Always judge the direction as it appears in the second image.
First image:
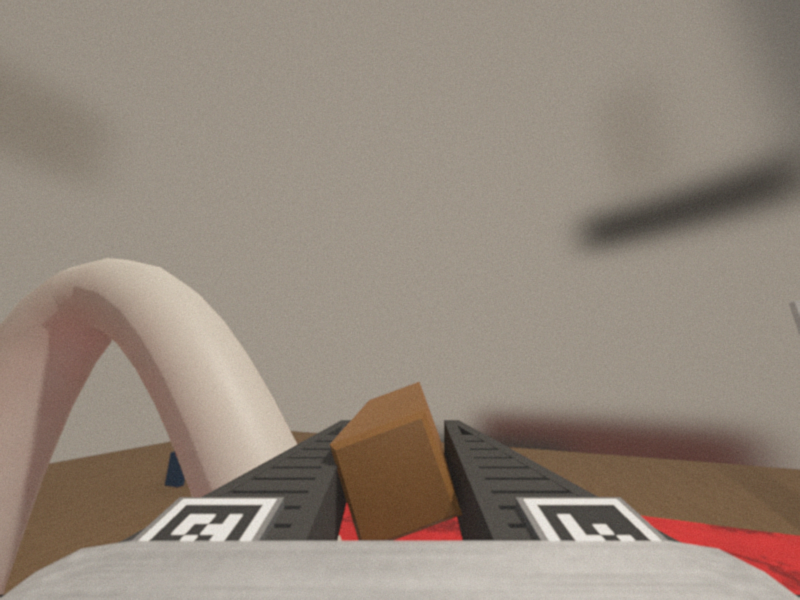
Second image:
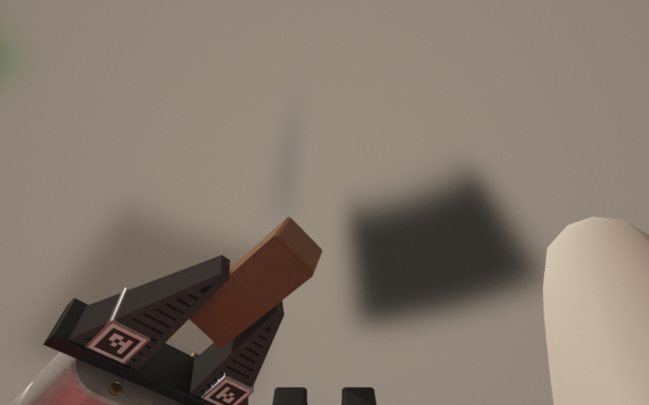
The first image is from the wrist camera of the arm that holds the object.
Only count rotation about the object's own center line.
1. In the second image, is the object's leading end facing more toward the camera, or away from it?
Toward
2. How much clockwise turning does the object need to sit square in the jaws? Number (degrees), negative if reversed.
-20
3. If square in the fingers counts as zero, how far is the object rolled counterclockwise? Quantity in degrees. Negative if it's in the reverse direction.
-20
